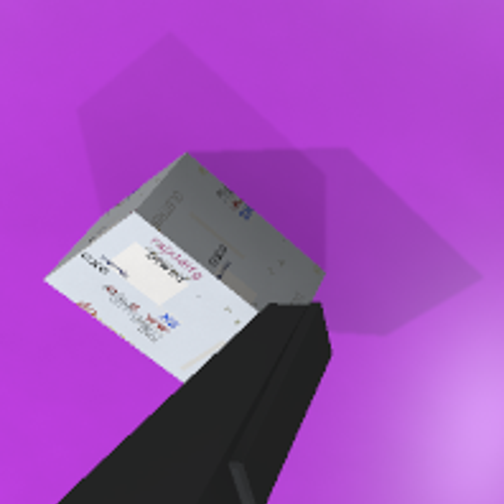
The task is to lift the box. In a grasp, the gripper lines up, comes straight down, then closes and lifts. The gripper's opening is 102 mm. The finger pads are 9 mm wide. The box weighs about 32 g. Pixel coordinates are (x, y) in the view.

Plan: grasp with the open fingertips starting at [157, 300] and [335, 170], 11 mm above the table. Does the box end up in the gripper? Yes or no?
Yes
